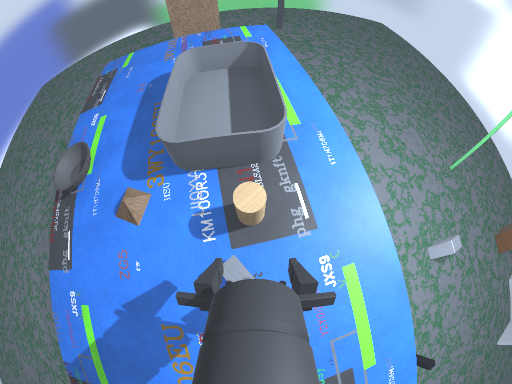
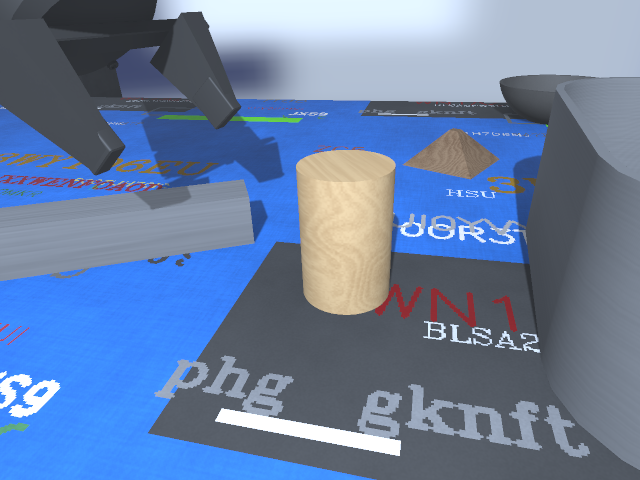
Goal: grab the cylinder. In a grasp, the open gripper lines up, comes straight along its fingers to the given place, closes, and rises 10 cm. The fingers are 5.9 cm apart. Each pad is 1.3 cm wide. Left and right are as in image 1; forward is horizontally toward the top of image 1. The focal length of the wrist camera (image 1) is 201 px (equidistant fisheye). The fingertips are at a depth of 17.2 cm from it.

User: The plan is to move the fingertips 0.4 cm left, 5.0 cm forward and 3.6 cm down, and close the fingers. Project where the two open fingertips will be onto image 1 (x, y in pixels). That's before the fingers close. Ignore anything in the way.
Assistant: (226, 222) and (278, 222)

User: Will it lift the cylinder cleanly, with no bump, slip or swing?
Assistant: No.

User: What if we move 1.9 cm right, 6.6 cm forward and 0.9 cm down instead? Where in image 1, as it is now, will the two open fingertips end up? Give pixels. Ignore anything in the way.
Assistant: (245, 201) and (302, 200)

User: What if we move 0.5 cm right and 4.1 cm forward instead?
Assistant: (230, 222) and (292, 222)
